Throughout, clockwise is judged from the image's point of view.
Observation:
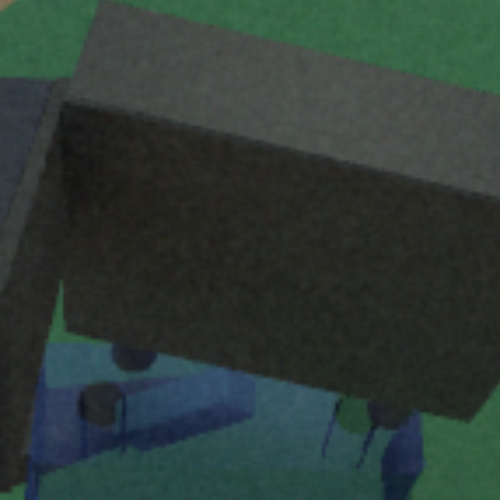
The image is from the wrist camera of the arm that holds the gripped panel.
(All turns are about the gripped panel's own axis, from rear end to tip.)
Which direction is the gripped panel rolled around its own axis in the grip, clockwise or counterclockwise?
Clockwise
